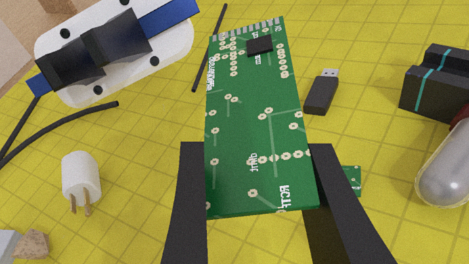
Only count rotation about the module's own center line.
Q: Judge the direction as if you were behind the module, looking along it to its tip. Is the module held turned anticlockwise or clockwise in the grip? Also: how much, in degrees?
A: 20° anticlockwise
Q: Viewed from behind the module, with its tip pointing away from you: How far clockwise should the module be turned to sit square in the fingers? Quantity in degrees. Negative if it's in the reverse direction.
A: 20
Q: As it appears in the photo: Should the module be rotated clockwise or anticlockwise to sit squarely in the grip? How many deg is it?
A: 20° clockwise
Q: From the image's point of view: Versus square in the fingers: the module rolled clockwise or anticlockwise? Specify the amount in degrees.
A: 20° anticlockwise
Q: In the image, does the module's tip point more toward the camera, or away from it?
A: away
